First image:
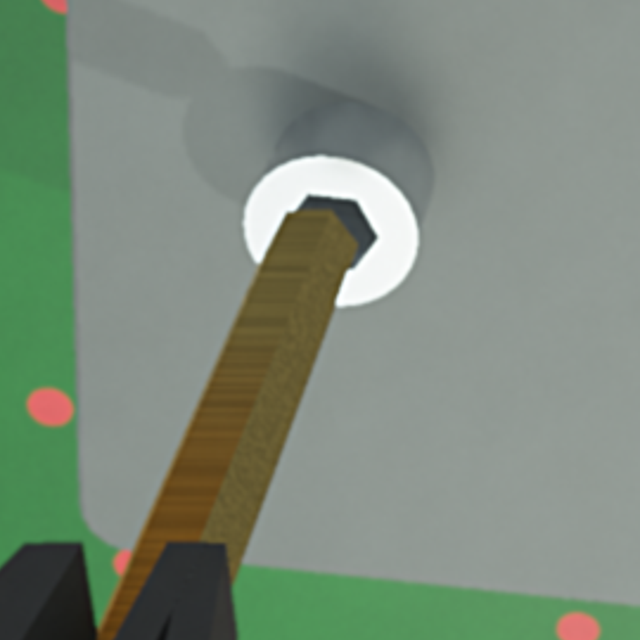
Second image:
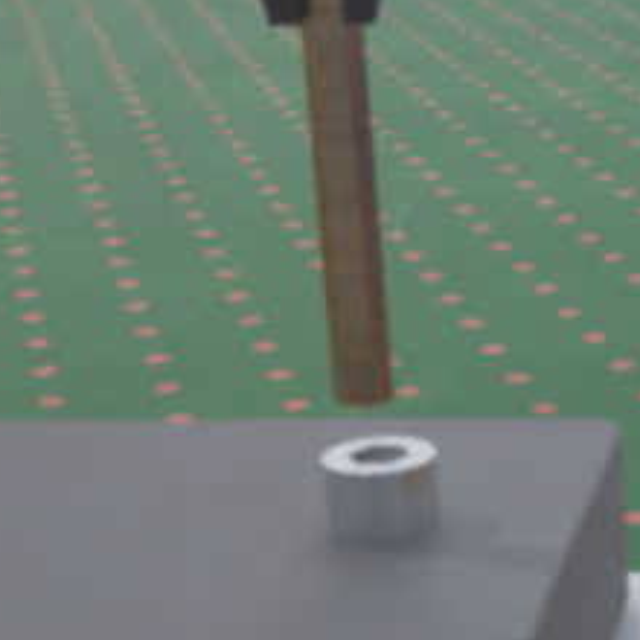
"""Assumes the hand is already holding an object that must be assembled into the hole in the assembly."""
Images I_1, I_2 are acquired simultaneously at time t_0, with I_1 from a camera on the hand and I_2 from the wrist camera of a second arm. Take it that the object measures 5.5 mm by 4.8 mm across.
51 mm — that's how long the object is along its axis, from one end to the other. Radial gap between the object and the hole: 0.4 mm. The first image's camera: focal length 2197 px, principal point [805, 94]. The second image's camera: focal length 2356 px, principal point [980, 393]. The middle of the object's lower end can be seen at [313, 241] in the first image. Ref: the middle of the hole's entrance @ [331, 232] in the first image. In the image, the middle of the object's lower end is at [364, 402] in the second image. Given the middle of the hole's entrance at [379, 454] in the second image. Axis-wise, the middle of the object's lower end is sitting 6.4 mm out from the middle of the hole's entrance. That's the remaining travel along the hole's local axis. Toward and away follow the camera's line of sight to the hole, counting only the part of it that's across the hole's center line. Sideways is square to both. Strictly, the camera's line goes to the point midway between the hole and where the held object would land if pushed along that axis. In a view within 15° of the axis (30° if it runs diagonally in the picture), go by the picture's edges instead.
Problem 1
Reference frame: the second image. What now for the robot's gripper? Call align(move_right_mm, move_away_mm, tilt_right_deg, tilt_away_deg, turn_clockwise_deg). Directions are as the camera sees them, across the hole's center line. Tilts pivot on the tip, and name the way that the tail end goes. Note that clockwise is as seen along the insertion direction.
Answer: align(0.9, 3.0, 0, 0, 7)
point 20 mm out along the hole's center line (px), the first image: [258, 417]
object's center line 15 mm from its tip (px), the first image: [256, 383]
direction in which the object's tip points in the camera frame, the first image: [0.01, -0.45, 0.89]
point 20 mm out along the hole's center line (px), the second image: [362, 254]
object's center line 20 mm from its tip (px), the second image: [346, 196]
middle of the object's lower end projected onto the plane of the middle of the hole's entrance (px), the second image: [369, 465]
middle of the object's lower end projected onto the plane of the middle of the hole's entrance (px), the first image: [334, 189]
